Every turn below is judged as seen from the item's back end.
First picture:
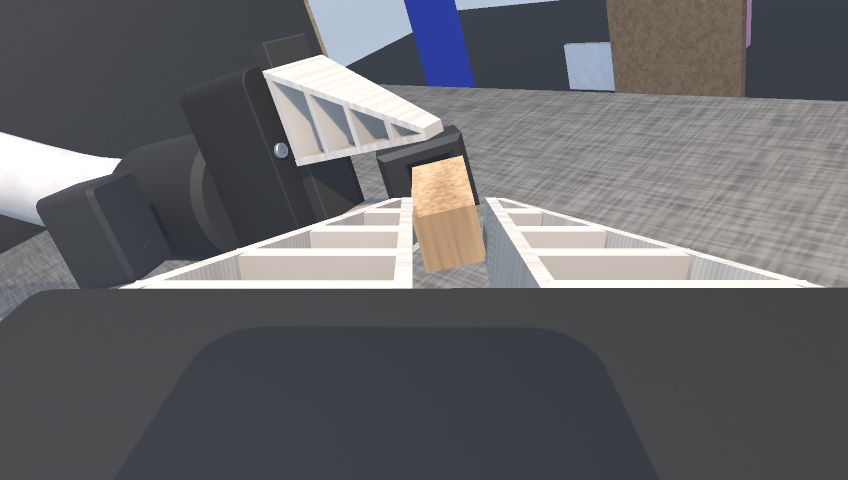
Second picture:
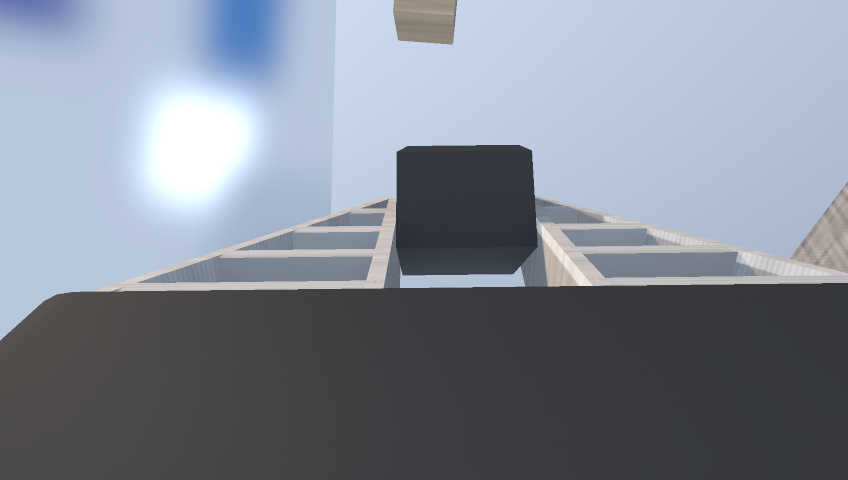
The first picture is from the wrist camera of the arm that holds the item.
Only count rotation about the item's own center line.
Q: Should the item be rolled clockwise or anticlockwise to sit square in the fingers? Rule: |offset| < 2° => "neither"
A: Clockwise
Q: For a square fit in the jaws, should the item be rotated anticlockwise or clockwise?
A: Clockwise
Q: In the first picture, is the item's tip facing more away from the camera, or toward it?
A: Away
